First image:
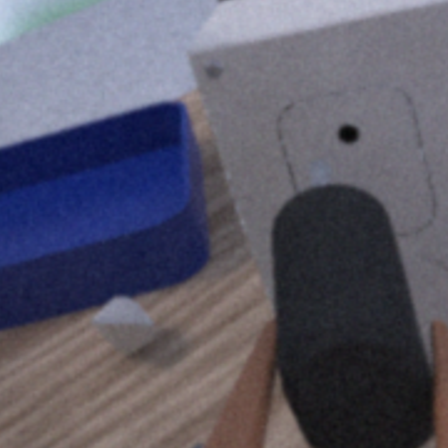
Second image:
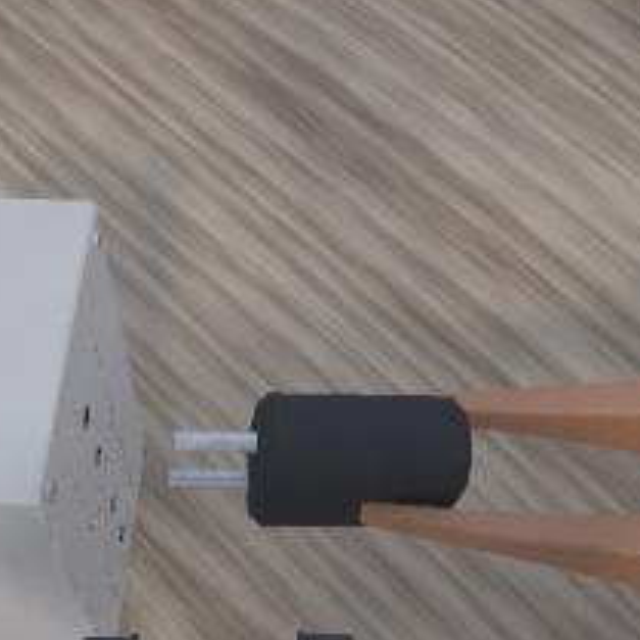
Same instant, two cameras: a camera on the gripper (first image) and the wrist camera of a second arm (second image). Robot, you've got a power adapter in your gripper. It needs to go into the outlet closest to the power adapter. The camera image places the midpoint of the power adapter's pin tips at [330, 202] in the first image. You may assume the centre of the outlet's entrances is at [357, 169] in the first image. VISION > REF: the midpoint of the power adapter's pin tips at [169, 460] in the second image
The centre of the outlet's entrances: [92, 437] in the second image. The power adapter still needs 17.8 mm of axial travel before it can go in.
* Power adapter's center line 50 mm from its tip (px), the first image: [356, 359]
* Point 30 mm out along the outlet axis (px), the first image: [351, 234]
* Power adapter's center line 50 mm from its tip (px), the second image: [398, 462]
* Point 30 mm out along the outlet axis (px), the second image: [228, 448]
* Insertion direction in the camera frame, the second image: [-0.99, -0.08, 0.09]
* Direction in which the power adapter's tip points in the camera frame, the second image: [-1.00, -0.01, -0.07]
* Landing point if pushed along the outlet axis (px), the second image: [87, 453]
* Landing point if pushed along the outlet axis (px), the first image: [336, 166]
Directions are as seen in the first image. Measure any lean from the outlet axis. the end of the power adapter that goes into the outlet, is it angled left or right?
left
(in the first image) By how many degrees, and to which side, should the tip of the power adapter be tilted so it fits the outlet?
9° to the right
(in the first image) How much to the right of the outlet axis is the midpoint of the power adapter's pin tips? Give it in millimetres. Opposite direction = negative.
-5.2
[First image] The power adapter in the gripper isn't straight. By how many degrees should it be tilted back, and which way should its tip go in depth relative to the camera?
4°, tip away from the camera
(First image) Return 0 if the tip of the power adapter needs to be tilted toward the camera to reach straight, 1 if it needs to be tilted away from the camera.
1
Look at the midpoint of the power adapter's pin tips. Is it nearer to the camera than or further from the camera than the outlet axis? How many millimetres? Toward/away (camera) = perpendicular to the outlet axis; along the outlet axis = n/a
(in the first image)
Nearer, 0.2 mm
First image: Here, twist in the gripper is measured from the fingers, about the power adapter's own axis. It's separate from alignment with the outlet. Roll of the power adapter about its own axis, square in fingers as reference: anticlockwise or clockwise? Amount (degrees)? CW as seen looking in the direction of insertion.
Anticlockwise, 12°
